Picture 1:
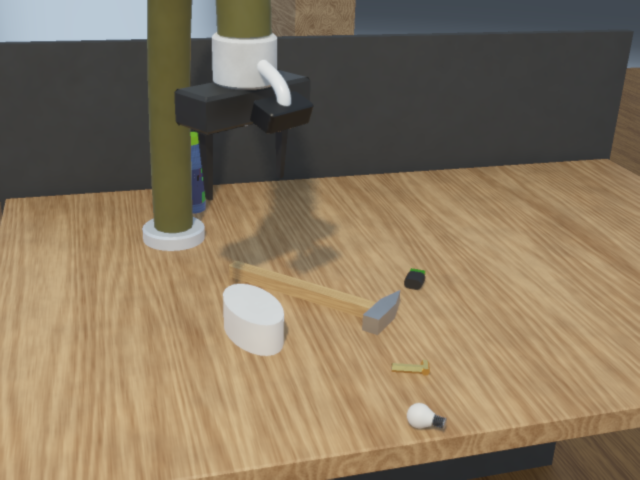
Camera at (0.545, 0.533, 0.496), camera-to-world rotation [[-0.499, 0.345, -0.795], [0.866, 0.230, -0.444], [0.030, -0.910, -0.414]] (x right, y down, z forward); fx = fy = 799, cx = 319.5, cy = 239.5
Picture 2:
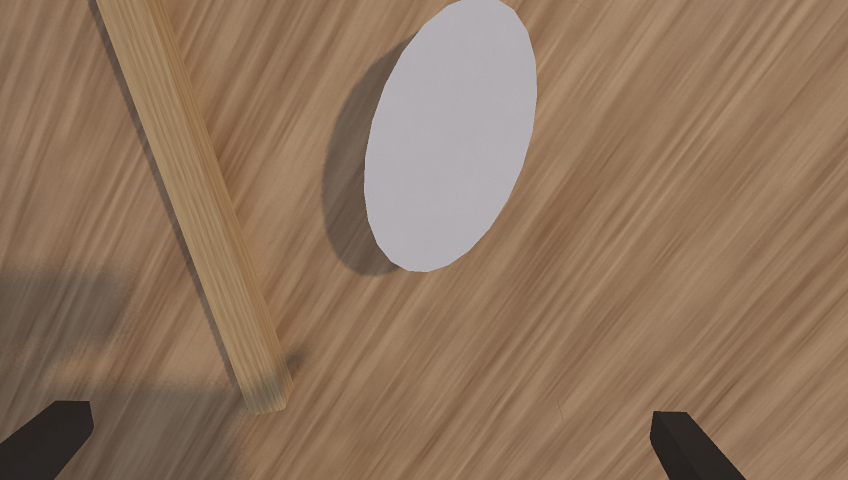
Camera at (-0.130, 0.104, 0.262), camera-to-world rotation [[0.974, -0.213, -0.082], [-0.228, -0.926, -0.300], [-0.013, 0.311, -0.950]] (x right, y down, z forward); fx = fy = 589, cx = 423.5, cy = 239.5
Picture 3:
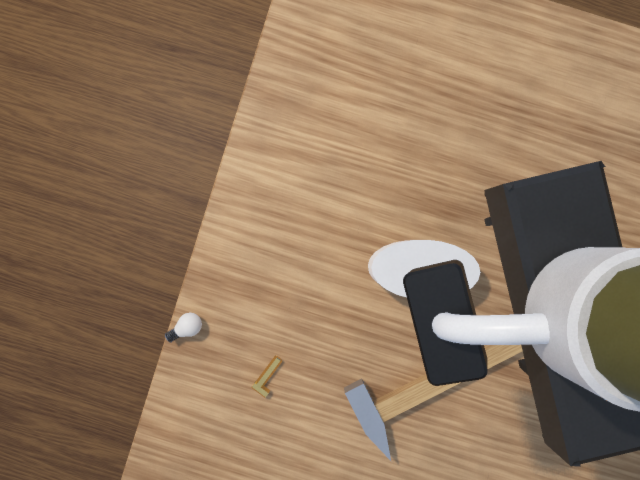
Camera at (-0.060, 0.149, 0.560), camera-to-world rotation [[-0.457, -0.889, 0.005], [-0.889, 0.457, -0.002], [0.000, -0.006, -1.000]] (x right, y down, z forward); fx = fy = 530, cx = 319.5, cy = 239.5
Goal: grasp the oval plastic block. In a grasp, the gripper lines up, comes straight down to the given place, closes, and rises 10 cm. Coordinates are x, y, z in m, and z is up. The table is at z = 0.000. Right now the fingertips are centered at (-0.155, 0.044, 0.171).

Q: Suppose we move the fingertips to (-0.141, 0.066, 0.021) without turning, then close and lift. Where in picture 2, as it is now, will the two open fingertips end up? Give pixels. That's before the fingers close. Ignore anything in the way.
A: (303, 147) and (549, 150)

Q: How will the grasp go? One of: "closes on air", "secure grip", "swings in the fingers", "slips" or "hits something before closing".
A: secure grip

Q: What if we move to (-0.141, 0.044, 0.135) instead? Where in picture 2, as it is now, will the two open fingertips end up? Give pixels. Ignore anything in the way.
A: (228, 312) and (654, 319)
